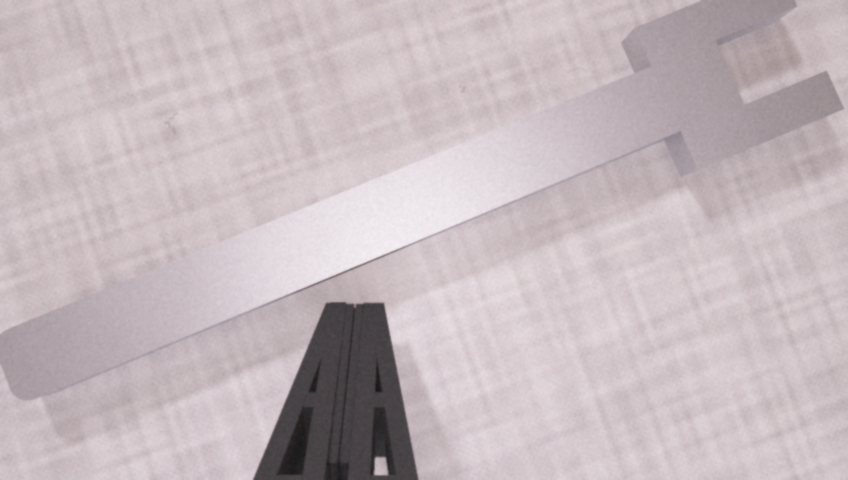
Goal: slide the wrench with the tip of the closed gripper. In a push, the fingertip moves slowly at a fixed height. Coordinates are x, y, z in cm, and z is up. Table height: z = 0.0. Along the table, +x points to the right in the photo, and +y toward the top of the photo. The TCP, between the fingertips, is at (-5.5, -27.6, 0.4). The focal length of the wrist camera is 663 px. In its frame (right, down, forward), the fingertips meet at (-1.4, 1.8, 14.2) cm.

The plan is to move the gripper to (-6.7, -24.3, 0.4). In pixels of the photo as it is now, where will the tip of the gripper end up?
(303, 174)

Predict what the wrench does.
It slides, and turns clockwise by about 20° (seen from above).
